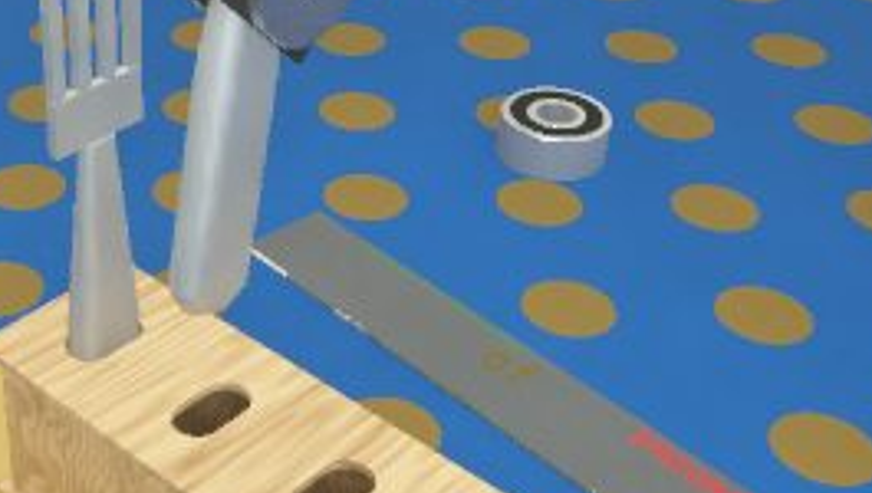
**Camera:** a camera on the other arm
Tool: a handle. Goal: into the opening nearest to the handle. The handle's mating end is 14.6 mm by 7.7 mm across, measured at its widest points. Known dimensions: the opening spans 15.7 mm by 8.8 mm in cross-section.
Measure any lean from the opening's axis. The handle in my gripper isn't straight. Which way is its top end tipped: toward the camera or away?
Away from the camera.
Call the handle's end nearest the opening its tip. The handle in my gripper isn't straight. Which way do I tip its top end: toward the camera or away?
Toward the camera.
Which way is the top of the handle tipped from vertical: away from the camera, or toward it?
away
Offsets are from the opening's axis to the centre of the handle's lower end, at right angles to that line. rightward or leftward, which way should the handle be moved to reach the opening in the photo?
rightward
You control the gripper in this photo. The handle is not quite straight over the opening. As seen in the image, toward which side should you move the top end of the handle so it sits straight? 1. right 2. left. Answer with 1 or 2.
2
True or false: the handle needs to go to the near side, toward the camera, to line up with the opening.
False
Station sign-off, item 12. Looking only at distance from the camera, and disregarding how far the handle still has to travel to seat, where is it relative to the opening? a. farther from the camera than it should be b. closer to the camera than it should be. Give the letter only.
b
